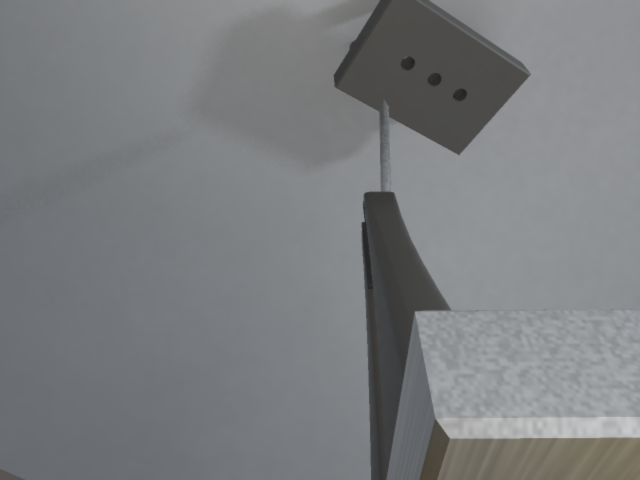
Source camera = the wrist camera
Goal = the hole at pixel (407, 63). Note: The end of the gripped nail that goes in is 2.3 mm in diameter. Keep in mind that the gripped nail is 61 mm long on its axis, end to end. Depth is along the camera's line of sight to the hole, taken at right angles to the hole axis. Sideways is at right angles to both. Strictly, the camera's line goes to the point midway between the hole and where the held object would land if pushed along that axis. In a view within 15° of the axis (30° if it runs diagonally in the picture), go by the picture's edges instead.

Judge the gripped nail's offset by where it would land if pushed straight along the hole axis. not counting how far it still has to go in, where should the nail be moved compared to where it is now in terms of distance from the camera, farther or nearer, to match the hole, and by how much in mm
nearer, 4.5 mm
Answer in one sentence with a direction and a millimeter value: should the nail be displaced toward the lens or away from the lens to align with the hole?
It should be displaced 4.5 mm toward the lens.
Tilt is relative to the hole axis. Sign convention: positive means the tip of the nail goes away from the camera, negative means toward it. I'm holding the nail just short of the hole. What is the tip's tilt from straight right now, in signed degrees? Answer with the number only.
-4
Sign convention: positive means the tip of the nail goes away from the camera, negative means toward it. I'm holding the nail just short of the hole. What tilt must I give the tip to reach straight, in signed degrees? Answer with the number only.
4
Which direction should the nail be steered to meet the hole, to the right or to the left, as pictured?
It should be steered to the right.
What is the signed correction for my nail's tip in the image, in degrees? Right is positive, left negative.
-7°
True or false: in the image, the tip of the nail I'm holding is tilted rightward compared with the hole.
True
